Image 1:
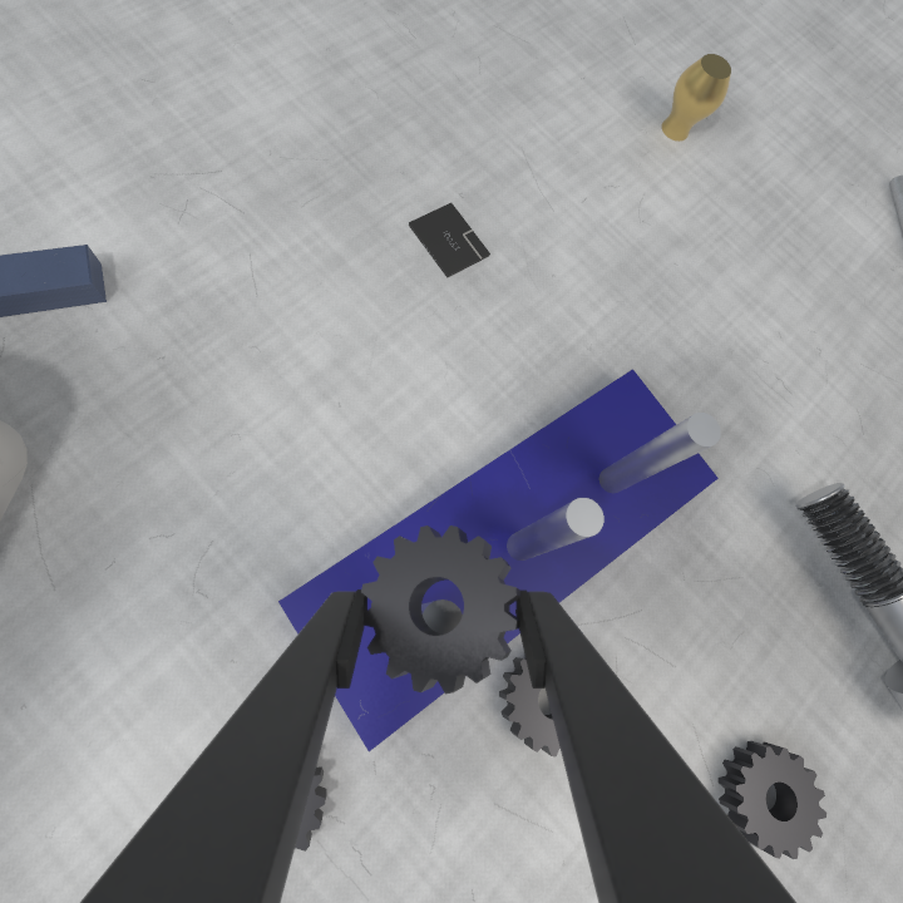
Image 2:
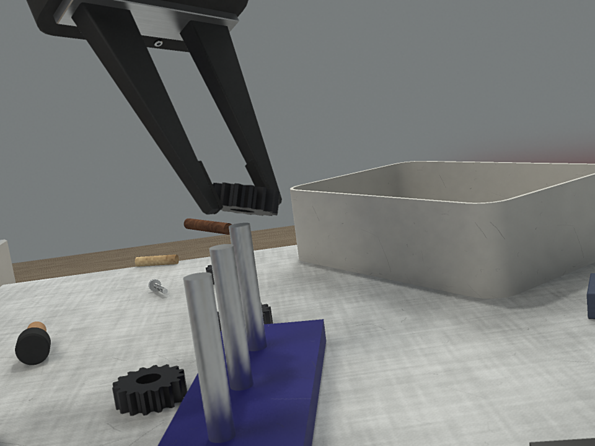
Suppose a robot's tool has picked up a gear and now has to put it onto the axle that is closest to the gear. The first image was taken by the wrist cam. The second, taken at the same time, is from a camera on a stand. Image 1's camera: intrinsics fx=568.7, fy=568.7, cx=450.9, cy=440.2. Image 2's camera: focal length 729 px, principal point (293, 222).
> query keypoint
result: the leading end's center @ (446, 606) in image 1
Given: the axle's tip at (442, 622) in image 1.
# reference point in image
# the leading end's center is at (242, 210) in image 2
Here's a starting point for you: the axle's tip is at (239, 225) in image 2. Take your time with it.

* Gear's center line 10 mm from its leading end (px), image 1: (437, 605)
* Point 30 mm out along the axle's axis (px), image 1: (464, 622)
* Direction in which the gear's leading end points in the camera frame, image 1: [0.21, 0.29, 0.93]
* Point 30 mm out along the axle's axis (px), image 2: (230, 164)
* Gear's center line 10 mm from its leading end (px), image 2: (244, 190)
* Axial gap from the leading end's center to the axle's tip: 7.3 mm
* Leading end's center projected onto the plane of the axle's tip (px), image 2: (244, 225)
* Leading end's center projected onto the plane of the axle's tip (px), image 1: (442, 607)
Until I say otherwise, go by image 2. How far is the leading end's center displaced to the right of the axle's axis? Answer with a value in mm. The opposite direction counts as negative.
2.4
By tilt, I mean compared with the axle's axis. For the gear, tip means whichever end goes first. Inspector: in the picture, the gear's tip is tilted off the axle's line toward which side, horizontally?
Left
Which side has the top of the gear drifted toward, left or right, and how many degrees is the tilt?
Right, 15°
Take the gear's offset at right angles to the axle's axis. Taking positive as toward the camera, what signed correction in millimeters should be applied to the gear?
-2.4 mm
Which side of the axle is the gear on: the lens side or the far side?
the lens side
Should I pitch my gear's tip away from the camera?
Yes.
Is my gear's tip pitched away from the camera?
No.
